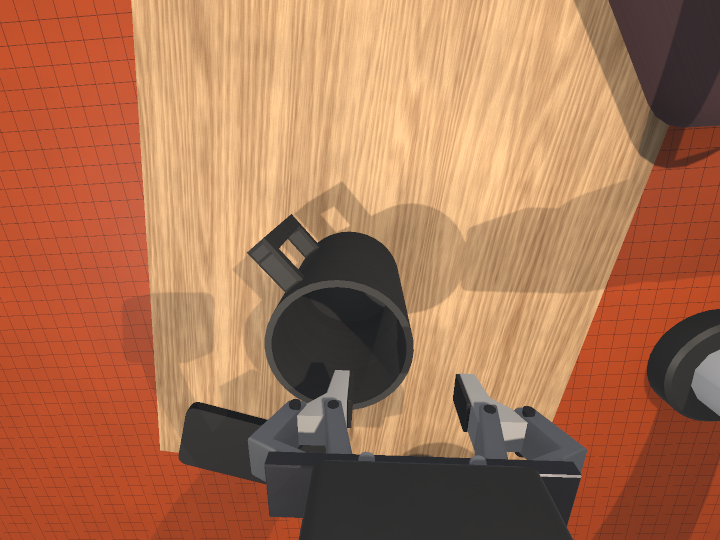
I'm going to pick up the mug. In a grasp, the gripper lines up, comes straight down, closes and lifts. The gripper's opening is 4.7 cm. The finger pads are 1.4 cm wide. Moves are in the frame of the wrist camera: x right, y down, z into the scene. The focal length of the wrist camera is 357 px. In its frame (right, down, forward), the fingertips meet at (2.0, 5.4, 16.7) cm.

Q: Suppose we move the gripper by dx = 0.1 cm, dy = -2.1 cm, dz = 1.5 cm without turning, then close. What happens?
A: It's held firmly, and lifts cleanly.

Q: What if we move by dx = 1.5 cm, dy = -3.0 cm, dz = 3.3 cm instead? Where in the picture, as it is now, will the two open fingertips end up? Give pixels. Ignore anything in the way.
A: (380, 311) and (464, 313)

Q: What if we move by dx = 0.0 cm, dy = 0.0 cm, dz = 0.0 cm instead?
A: (353, 383) and (454, 386)

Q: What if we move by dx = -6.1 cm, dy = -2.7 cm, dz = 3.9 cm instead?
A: (248, 314) and (329, 317)

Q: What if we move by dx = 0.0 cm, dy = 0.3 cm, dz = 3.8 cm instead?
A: (354, 367) and (436, 370)
